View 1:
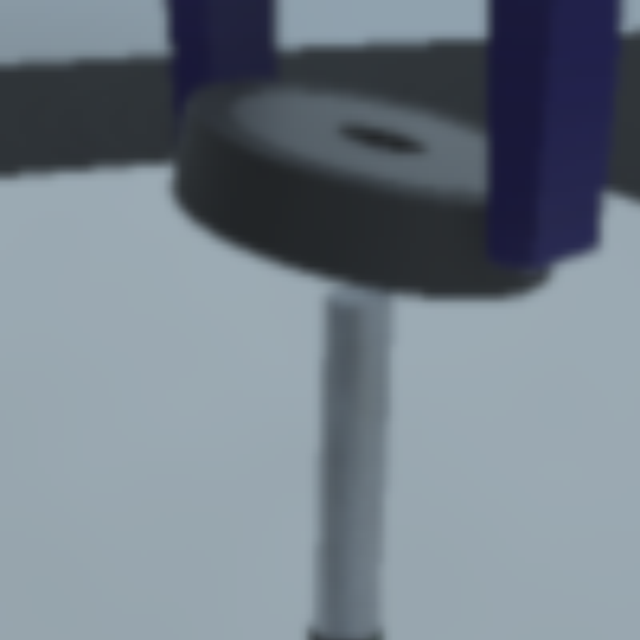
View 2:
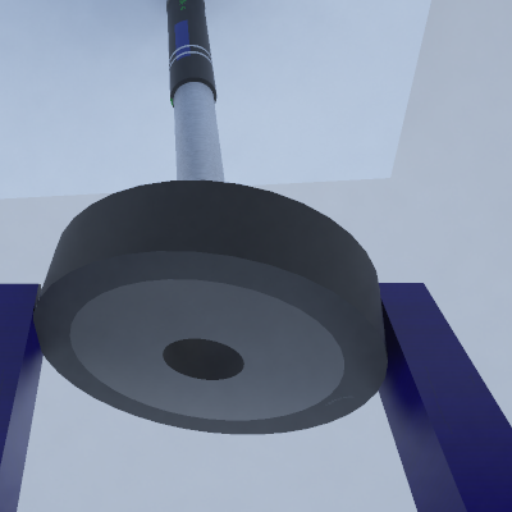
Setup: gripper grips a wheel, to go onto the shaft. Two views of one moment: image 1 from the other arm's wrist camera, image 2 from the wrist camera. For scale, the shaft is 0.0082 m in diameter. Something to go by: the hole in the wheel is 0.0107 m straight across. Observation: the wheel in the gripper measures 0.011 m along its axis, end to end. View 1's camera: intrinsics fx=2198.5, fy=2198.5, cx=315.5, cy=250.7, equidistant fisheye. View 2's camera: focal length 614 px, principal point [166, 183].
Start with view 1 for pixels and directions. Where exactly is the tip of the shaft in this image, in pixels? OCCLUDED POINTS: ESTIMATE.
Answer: [358, 296]
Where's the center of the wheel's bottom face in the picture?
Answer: [360, 232]
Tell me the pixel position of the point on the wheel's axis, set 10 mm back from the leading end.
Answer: [379, 150]
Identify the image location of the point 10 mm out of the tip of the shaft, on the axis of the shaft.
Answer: [361, 212]
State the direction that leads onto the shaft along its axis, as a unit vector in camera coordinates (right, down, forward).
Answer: [-0.03, 0.97, 0.23]
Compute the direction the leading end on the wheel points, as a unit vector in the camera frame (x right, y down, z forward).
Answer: [-0.21, 0.94, 0.28]
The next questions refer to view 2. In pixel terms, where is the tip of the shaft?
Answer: [206, 248]
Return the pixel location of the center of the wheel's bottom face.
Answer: [211, 288]
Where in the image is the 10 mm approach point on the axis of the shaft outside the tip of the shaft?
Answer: [211, 300]
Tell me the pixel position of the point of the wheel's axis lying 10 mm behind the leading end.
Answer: [204, 350]
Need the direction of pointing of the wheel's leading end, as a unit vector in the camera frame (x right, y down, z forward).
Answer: [0.15, -0.71, 0.69]
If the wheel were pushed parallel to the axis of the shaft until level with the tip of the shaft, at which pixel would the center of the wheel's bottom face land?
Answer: [208, 249]
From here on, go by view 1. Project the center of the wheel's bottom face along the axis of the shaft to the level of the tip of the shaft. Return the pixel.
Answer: [358, 295]
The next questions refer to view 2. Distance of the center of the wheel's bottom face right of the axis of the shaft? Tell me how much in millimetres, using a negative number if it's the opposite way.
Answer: +0.2
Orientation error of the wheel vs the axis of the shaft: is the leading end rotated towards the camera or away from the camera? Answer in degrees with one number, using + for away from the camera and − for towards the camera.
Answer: -5
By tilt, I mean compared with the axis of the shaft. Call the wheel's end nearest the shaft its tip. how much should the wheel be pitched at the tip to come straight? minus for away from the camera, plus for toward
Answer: -5°
